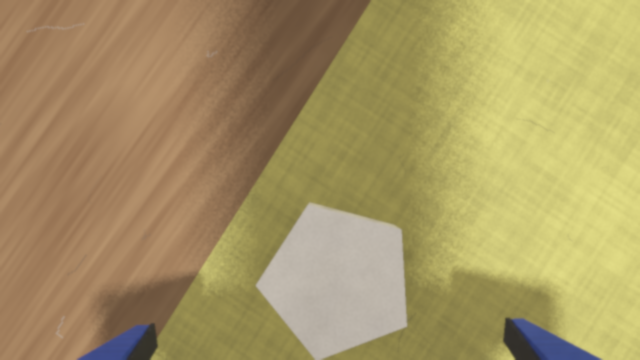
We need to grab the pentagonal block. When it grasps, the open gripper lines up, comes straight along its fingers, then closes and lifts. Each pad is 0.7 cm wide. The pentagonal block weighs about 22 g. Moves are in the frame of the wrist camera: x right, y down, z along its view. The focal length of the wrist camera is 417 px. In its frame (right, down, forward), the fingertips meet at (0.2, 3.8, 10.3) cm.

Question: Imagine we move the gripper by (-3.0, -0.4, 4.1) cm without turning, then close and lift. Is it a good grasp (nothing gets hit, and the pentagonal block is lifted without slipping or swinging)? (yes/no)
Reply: no

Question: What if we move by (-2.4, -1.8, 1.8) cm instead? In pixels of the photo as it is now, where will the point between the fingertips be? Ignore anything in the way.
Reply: (244, 249)

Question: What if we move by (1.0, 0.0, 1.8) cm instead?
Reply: (361, 309)

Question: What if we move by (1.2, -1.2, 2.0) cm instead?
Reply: (367, 266)

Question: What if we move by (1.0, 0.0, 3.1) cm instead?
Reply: (359, 296)
